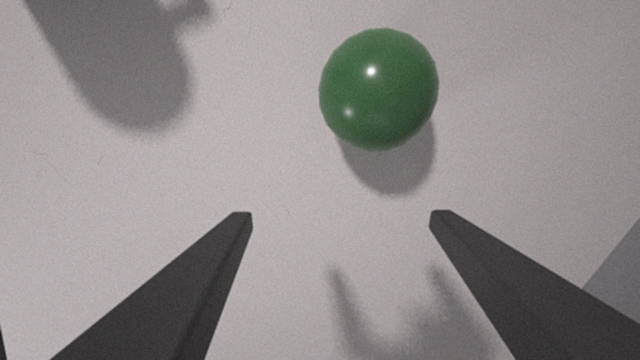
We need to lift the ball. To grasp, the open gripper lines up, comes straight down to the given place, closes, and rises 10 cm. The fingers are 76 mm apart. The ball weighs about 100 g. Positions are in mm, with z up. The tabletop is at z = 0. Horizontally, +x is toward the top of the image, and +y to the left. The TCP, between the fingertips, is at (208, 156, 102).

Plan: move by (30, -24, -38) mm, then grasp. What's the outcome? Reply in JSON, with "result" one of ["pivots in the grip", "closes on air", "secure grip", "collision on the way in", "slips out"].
{"result": "slips out"}

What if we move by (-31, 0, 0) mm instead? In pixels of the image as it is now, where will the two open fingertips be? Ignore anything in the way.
(258, 278) and (419, 276)

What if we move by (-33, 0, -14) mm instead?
(264, 262) and (410, 261)

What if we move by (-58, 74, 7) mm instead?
(105, 334) and (263, 332)

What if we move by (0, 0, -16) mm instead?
(259, 203) and (417, 202)

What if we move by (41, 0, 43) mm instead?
(194, 161) and (528, 159)

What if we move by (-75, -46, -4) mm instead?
(351, 337) and (490, 335)

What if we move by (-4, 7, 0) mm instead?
(238, 228) and (413, 226)
